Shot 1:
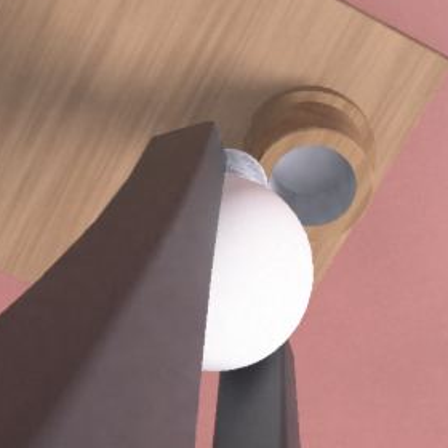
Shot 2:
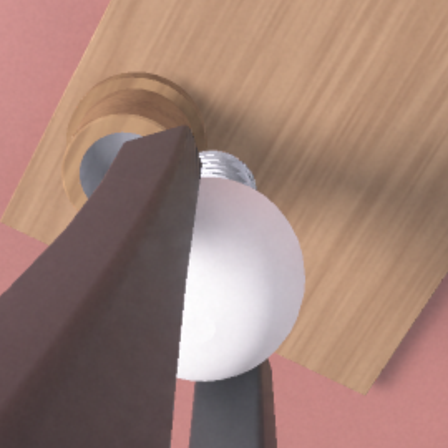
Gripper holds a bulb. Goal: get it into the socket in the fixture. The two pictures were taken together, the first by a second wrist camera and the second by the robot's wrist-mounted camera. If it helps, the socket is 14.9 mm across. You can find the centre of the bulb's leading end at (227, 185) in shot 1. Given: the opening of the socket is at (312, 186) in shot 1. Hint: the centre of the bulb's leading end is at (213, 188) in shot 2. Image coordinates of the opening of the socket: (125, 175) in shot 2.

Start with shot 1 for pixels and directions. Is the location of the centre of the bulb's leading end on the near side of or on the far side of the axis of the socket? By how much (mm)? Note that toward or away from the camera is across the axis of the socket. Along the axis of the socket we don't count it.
1.2 mm to the near side
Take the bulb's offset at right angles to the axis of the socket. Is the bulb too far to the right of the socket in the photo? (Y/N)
N
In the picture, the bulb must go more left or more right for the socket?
More right
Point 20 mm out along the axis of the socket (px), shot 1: (318, 238)
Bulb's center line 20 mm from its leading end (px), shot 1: (220, 237)
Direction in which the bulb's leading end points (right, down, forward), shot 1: [0.00, -0.29, 0.96]
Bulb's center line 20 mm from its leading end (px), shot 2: (207, 243)
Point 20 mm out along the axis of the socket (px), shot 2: (107, 227)
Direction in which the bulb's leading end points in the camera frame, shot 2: [0.00, -0.29, 0.96]
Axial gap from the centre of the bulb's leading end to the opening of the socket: 2.5 mm
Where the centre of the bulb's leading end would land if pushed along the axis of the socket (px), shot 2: (213, 182)
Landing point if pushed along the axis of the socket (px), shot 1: (227, 179)
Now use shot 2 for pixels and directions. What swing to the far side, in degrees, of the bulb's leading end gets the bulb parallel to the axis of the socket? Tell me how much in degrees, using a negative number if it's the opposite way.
0.0
